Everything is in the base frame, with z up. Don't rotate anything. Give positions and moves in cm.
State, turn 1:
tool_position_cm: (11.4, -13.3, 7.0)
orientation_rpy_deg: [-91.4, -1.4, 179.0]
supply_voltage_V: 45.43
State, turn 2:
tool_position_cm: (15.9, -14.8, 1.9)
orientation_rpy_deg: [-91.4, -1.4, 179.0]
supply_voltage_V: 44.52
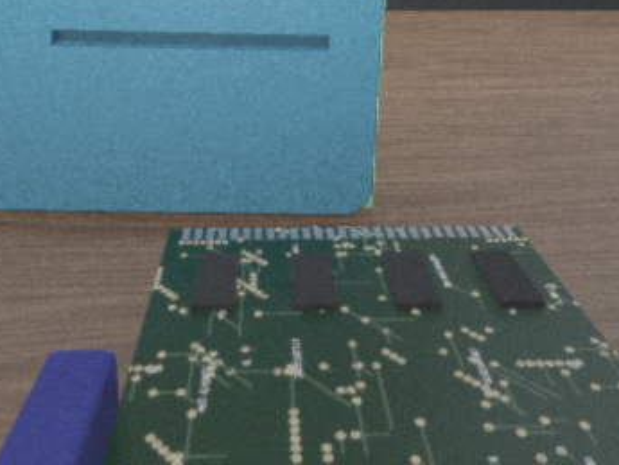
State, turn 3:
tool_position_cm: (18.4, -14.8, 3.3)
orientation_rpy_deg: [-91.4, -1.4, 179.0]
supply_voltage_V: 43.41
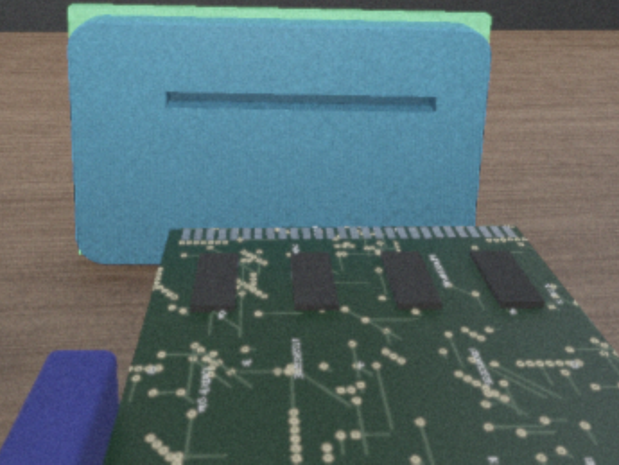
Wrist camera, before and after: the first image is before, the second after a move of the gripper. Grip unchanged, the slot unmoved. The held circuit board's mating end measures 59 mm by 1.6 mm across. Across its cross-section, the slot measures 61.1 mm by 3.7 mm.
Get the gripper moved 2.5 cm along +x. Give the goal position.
(20.9, -14.8, 3.3)
